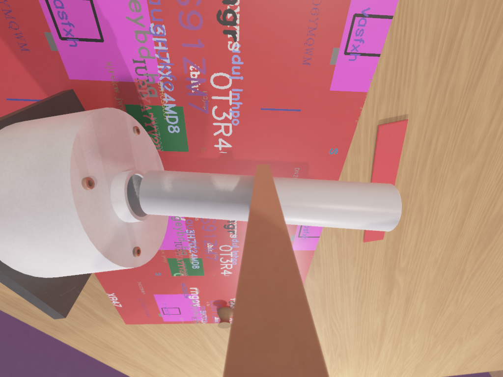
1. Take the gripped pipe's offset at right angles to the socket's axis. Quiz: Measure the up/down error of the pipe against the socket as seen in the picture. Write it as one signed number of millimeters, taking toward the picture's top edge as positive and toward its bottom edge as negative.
+0.9 mm

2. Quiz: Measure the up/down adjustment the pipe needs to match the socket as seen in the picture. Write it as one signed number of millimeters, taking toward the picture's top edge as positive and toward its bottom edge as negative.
-0.9 mm

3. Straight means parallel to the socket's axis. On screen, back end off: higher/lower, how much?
Lower, 11°

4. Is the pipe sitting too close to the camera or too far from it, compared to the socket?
Too close
